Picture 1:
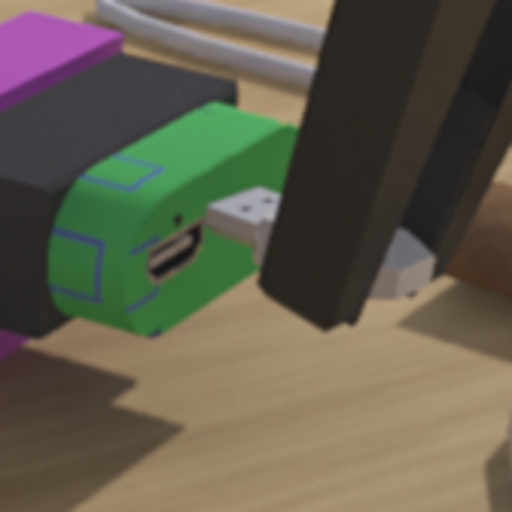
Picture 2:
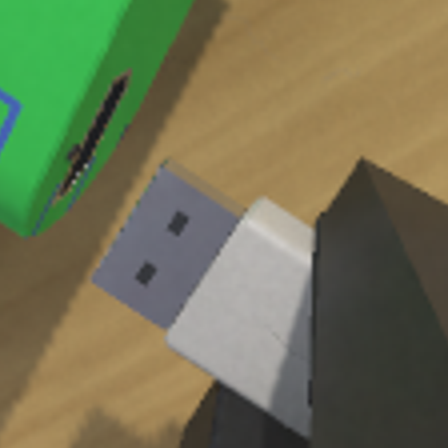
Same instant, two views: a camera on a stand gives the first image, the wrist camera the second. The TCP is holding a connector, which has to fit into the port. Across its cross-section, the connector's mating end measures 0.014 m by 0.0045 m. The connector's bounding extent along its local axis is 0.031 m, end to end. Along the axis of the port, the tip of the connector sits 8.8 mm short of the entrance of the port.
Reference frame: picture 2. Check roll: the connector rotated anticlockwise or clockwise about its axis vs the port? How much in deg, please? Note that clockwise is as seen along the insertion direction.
7 deg clockwise
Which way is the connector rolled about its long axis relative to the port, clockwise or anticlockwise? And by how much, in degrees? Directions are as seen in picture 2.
7 deg clockwise
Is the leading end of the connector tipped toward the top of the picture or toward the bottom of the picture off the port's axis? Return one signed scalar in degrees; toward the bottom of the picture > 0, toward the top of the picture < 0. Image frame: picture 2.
0
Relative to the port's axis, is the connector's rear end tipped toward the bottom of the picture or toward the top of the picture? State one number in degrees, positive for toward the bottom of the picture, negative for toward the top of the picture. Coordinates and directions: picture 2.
0
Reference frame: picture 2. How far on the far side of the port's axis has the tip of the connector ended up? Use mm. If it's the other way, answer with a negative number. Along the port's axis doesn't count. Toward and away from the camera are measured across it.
-7.8
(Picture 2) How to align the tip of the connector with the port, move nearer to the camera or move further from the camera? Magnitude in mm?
7.8 mm further
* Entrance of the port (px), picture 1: (175, 252)
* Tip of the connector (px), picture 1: (229, 210)
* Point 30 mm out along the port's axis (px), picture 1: (354, 303)
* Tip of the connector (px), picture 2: (131, 215)
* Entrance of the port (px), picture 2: (95, 133)
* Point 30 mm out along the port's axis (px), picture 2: (346, 297)
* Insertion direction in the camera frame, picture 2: [-0.84, -0.54, 0.06]
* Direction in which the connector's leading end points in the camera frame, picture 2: [-0.83, -0.55, -0.01]
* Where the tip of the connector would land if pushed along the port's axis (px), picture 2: (53, 165)
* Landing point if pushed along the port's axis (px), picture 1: (177, 196)
